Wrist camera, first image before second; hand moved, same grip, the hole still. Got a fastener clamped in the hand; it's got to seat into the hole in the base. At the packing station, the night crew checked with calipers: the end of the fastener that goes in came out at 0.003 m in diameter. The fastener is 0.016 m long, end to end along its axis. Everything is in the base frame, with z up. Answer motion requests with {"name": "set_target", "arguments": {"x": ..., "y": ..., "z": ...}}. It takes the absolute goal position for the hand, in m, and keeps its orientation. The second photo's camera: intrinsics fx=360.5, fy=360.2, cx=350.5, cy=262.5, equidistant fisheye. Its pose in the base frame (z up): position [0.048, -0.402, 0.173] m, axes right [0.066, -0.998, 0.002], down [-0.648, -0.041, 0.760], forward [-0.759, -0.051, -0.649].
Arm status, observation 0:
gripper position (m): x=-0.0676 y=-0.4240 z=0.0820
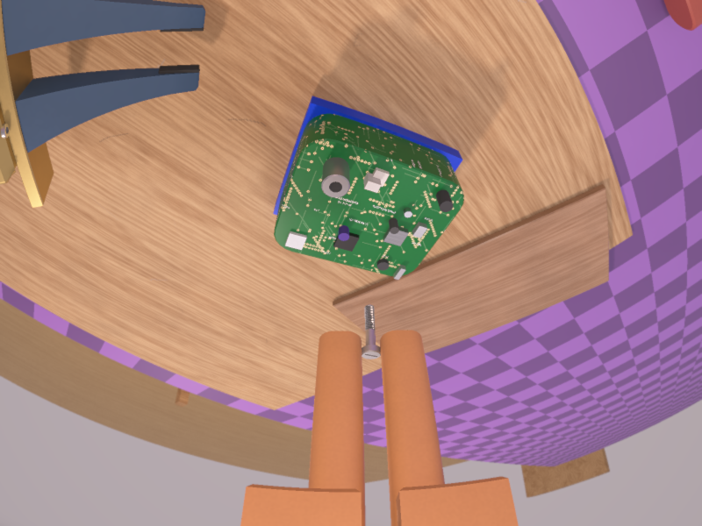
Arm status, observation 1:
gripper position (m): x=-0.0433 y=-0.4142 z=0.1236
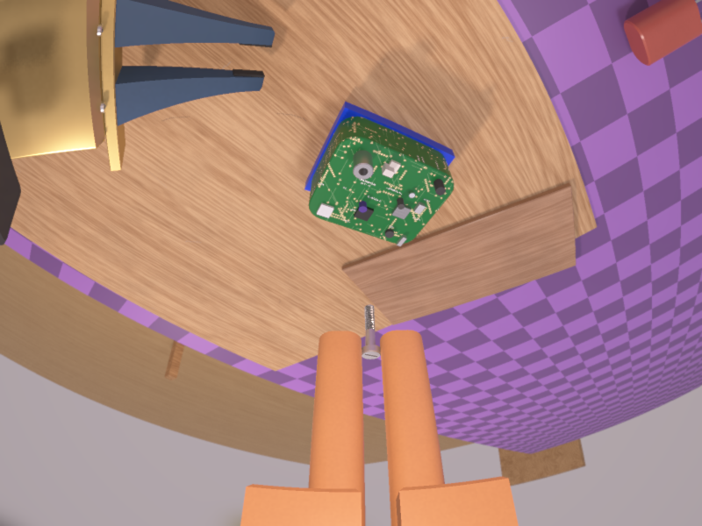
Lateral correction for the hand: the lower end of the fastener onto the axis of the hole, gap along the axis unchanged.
{"name": "set_target", "arguments": {"x": -0.0431, "y": -0.4142, "z": 0.1236}}
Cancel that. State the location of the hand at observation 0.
x=-0.0676 y=-0.4240 z=0.0820
